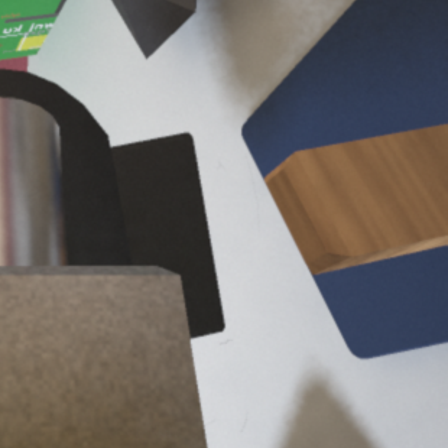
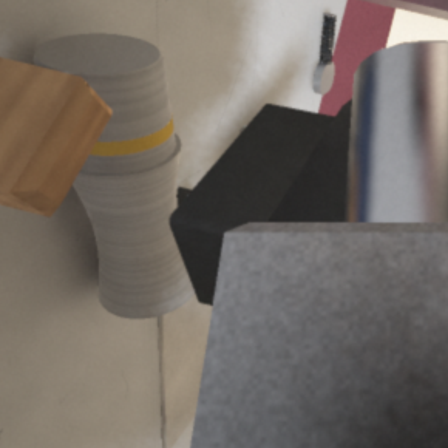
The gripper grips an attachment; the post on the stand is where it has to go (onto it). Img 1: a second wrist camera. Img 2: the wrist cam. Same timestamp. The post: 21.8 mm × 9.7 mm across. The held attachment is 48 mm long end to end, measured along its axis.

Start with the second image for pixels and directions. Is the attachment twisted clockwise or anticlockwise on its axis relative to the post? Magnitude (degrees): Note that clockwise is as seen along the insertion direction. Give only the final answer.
Clockwise, 24 deg
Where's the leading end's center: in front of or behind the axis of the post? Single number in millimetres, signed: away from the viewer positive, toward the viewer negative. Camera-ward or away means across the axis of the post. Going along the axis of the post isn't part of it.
3.6
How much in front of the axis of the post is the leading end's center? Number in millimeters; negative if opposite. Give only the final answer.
-3.6
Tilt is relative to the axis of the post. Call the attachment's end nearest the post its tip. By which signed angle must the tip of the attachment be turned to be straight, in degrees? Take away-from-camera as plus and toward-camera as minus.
-3°
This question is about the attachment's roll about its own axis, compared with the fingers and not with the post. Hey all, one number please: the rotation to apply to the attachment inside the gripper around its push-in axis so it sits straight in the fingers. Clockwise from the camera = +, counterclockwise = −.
-25°
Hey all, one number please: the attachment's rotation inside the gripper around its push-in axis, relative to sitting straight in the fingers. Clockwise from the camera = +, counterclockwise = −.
25°
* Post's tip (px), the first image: [294, 215]
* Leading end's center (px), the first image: [178, 233]
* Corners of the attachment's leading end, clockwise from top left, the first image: [139, 152], [193, 129], [227, 333], [167, 313]
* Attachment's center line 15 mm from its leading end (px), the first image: [96, 250]
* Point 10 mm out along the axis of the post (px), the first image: [247, 225]
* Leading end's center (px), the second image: [234, 197]
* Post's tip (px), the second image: [77, 150]
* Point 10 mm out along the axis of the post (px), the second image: [135, 164]
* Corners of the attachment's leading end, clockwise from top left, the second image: [267, 99], [280, 183], [198, 306], [165, 218]
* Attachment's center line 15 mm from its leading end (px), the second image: [319, 215]
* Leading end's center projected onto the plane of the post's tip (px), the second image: [89, 161]
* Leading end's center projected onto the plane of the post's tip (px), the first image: [308, 207]
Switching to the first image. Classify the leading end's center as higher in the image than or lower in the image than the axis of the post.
Higher
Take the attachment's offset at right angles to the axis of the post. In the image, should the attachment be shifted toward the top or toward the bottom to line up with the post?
Toward the bottom
